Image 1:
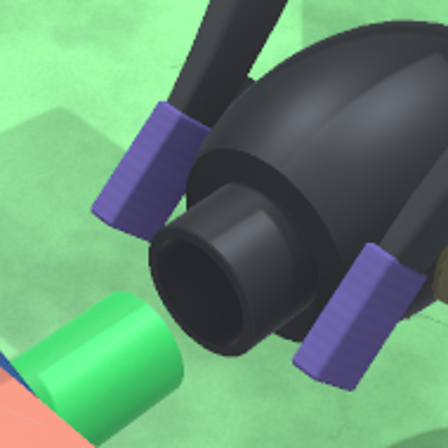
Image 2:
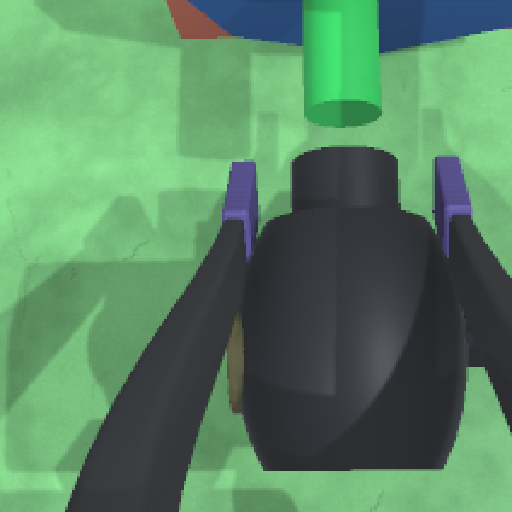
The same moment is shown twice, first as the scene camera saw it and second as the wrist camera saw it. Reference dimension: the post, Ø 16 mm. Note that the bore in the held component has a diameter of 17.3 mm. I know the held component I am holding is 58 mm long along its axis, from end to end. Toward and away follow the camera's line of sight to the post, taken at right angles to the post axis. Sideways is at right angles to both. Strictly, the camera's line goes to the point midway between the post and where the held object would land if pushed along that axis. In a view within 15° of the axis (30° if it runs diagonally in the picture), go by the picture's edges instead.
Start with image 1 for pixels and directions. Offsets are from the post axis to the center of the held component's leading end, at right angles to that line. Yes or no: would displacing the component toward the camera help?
No
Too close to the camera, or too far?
Too close.
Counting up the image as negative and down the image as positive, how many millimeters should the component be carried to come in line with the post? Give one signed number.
+1.0 mm
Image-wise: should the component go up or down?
Down
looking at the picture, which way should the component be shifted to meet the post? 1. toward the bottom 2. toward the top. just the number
1
